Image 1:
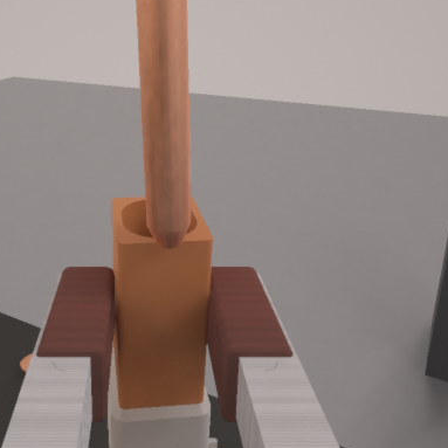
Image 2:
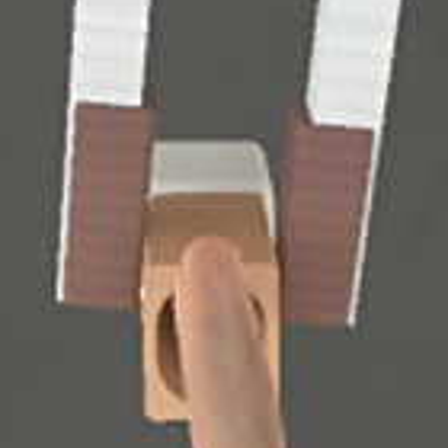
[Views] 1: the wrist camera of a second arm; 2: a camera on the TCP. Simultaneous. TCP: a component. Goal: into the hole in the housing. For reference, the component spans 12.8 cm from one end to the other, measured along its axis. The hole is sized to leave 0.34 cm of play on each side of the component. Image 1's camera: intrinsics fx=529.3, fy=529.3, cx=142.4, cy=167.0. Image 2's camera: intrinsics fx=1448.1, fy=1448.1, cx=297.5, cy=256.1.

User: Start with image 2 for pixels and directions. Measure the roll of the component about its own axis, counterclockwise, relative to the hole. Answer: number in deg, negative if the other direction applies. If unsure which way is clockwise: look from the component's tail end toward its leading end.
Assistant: -15

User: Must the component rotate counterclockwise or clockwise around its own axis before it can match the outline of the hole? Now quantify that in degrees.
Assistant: Counterclockwise, 15°

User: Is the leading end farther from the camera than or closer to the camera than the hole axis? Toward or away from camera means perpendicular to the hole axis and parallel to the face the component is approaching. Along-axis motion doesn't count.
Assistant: Closer

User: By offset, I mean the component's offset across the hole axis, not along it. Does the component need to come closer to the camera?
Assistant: No.

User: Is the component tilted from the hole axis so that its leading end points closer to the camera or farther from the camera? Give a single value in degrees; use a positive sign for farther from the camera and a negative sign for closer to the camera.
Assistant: -2

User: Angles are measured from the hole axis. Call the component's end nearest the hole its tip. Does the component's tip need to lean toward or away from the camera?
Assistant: It needs to lean away from the camera.

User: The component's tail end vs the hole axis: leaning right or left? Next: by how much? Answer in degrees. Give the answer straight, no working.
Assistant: Right, 3°
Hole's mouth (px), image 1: (158, 217)
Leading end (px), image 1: (170, 239)
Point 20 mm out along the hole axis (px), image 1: (160, 115)
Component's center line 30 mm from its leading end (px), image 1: (164, 65)
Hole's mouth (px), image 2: (211, 343)
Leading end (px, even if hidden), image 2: (205, 267)
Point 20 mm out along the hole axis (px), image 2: (214, 405)
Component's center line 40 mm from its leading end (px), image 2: (231, 404)
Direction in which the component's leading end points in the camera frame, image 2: [-0.13, -0.33, 0.94]
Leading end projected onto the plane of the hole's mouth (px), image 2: (205, 266)
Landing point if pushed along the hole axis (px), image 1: (170, 241)
